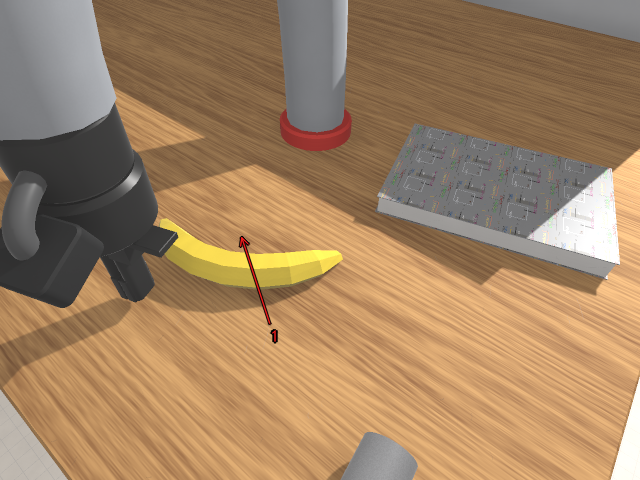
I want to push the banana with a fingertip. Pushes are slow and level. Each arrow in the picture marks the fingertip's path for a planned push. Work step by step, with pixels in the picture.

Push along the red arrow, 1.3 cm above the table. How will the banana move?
Center of mass: [233, 260]
Path: [269, 323] to [241, 237]
Looking along the push, its line passes 1.3 cm right of the center of mass.
Pushing on the right turns it counterclockwise.
Answer: It slides, and turns counterclockwise by about 35° (seen from above).
